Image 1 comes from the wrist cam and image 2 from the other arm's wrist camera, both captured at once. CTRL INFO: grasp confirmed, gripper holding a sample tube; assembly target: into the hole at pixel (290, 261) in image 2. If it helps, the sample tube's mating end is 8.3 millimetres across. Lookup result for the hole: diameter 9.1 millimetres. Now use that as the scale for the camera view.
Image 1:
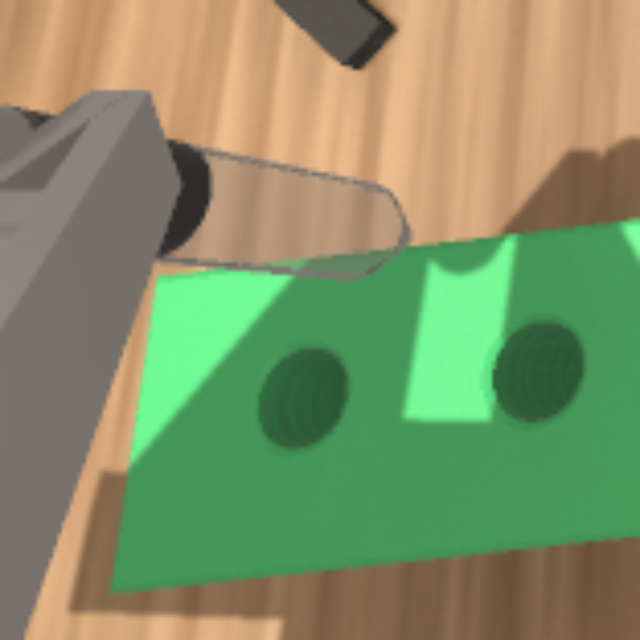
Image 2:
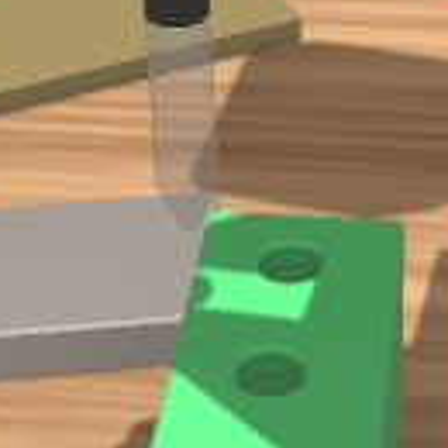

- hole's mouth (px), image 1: (534, 370)
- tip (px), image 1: (401, 237)
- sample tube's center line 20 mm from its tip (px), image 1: (269, 217)
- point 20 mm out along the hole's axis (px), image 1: (428, 372)
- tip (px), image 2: (189, 227)
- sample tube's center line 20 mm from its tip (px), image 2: (182, 101)
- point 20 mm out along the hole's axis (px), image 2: (287, 142)
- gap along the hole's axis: 11.1 mm
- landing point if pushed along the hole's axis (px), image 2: (193, 292)
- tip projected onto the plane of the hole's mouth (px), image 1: (460, 246)

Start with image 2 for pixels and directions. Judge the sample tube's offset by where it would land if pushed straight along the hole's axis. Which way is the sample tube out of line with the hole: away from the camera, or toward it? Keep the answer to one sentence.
It is out of line toward the camera.

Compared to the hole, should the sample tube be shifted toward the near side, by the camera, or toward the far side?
Toward the far side, 6.3 mm.

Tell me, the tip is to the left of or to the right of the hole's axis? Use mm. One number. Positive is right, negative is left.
-13.6

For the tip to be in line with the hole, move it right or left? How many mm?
13.6 mm right

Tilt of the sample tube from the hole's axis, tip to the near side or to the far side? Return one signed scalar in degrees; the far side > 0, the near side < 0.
0

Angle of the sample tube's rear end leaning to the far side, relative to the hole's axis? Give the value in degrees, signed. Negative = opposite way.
0

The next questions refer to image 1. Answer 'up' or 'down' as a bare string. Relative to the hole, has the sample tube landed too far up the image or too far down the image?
up

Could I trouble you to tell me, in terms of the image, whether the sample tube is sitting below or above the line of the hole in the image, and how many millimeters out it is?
Above, 10.9 mm
